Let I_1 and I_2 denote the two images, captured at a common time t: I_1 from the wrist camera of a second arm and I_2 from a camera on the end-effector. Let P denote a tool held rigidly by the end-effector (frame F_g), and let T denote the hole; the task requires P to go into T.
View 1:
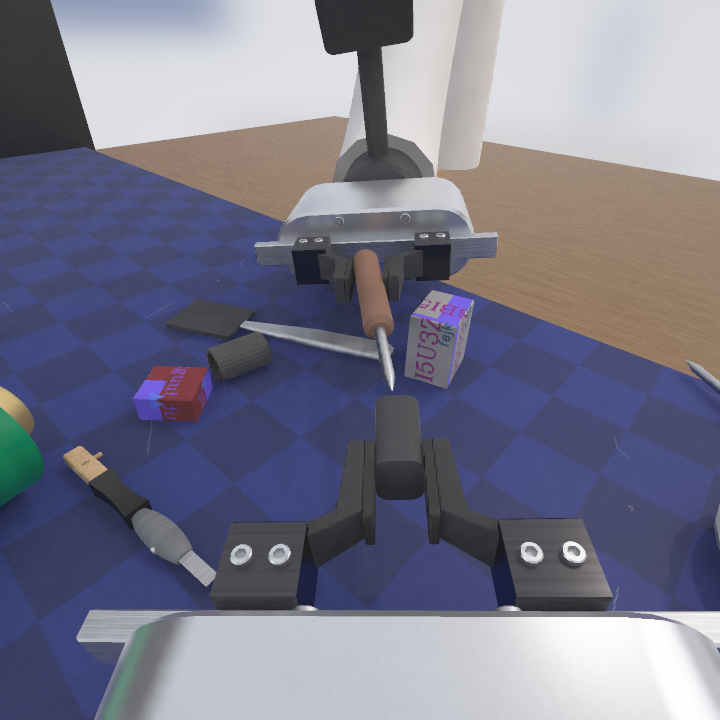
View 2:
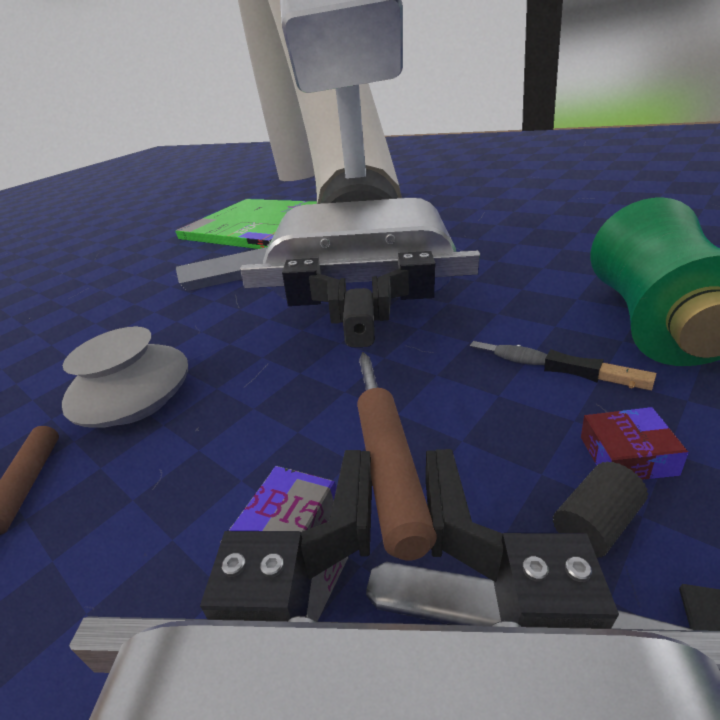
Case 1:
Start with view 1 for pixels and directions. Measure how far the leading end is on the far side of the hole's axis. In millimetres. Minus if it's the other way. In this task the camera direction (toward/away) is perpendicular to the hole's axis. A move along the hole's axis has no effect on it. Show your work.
View 1: leading end at [391, 391], hole at [396, 410]
View 2: leading end at [362, 352], hole at [359, 329]
Let g be the gap along the axis, d the offset away from view 1's camera, and s the offset to the right in view 1
s ≈ -1.1 mm
In view 1 it looks 6.3 mm out along the axis: 0.69 g - 0.73 d = 6.3
In view 2 it looks 9.3 mm out along the axis: 0.5 g + 0.86 d + 0.07 s = 9.3
Solving: g = 12.8 mm, d = 3.5 mm
So: 3.5

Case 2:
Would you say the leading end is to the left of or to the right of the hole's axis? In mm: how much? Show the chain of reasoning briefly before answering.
Leading end at [391, 391], hole at [396, 410]
Gap along the axis ≈ 12.8 mm
Pushed straight in, it lands at [392, 418]
Its miss has a component of 3.7 px left
Scale that way ≈ 3.26 px/mm
Offset = 3.7 / 3.26 = 1.1 mm
So: left, 1.1 mm

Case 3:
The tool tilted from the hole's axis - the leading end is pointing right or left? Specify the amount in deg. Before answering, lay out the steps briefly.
Leading end at [391, 391]
50 mm back along its center line: [374, 306]
If it were straight, that would be at [389, 313]
The difference has a component of 14.5 px left
At about 2.39 px/mm, that's 14.5 / 2.39 = 6.1 mm
Its rear end leans asin(6.1 / 50) = 7° that way, so its leading end points right
So: right, 7 degrees

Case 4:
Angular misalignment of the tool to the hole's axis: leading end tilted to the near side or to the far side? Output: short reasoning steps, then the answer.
Leading end at [391, 391]
50 mm back along its center line: [374, 306]
If it were straight, that would be at [389, 313]
The difference has a component of 7.4 px to the near side
At about 2.07 px/mm, that's 7.4 / 2.07 = 3.6 mm
Its rear end leans asin(3.6 / 50) = 4° that way, so its leading end points to the far side
So: far side
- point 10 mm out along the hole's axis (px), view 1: [395, 388]
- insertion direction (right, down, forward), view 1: [-0.04, 0.60, -0.80]
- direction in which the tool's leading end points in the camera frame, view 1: [0.09, 0.65, -0.76]
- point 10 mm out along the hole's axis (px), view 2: [359, 341]
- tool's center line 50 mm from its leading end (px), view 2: [382, 430]
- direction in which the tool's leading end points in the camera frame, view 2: [-0.11, -0.49, 0.87]
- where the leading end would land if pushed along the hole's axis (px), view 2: [362, 335]
